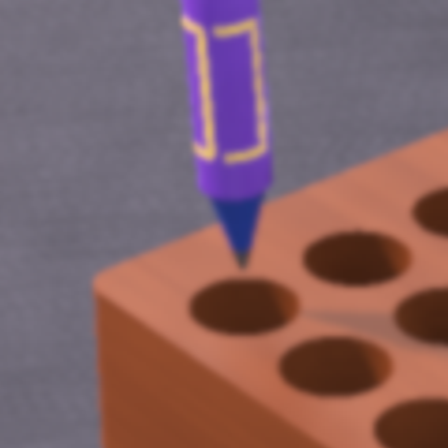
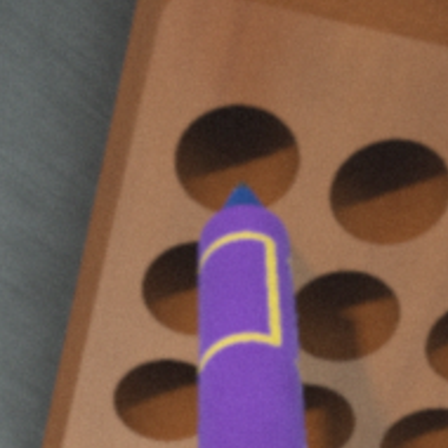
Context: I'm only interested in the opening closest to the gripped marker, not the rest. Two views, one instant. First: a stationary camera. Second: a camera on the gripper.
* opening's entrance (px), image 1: (244, 306)
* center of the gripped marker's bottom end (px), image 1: (243, 268)
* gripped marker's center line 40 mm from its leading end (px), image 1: (225, 55)
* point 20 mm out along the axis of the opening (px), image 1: (241, 203)
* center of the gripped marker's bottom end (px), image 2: (242, 184)
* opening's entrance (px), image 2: (237, 161)
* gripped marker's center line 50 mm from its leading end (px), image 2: (250, 391)
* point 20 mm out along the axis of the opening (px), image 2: (241, 237)
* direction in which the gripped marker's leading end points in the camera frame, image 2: [-0.01, -0.68, 0.73]
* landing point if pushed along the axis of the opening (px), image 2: (240, 158)
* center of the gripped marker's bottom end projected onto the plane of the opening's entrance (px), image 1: (244, 304)

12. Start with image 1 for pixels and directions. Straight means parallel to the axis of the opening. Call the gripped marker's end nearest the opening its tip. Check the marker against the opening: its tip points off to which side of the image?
Right

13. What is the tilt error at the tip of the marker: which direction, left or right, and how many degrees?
Right, 2.8°

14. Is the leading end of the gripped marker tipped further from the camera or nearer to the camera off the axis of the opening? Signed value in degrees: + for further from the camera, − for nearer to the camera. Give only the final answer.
-1.4
